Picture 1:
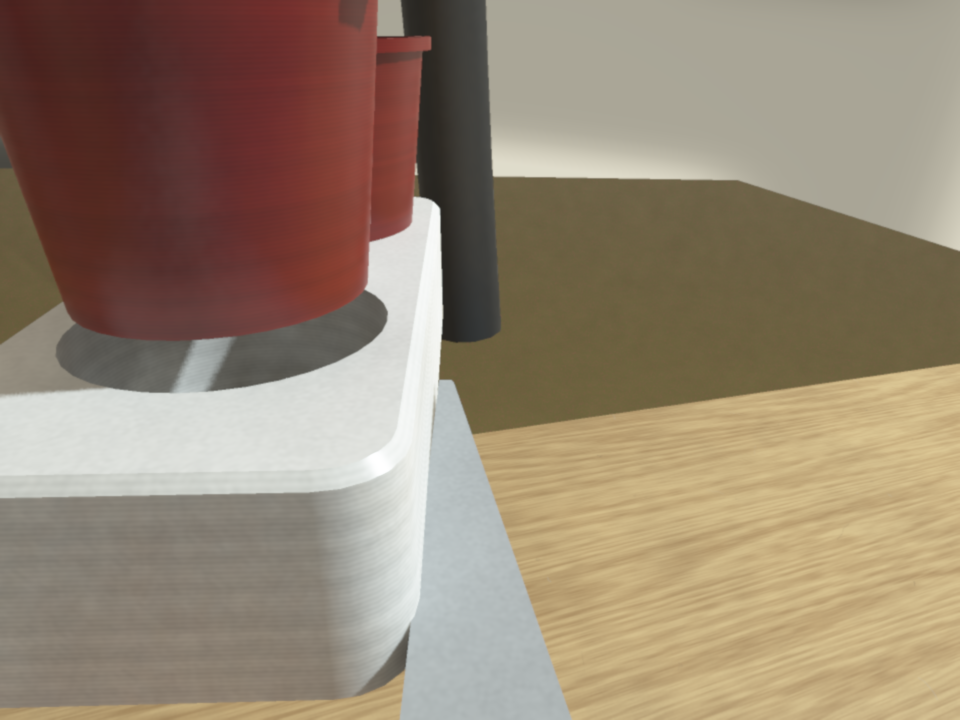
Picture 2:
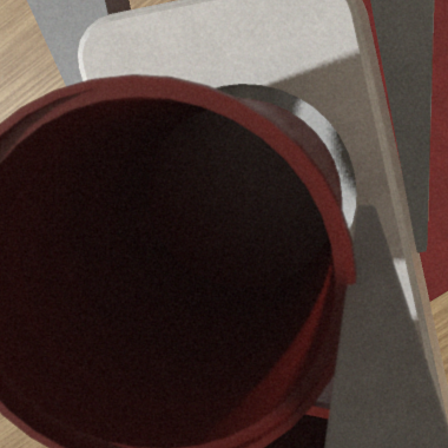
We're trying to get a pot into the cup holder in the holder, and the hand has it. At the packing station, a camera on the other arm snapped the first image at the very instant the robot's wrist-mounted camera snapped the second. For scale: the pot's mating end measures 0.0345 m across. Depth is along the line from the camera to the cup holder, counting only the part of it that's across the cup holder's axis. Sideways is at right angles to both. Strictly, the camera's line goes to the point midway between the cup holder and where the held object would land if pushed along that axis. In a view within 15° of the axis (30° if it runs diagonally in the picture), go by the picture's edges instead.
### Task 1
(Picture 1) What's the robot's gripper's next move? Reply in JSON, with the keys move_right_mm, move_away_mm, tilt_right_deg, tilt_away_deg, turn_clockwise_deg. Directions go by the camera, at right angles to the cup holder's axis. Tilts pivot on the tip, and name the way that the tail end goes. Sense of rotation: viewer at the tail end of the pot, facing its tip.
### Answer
{"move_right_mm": 0.0, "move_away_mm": 0.0, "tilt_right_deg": 0, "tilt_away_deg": 0, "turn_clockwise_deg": 0}
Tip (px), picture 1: (225, 285)
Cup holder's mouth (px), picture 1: (231, 322)
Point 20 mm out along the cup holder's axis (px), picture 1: (206, 158)
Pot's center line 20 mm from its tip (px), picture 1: (199, 114)
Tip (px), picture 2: (243, 196)
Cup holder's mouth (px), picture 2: (248, 191)
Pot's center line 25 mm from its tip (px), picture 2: (207, 229)
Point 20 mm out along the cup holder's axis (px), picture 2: (223, 215)
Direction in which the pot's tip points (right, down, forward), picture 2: [-0.03, -0.19, 0.98]
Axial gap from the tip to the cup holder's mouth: 0.5 cm
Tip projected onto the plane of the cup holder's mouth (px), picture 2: (248, 191)
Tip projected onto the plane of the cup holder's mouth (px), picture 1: (231, 322)
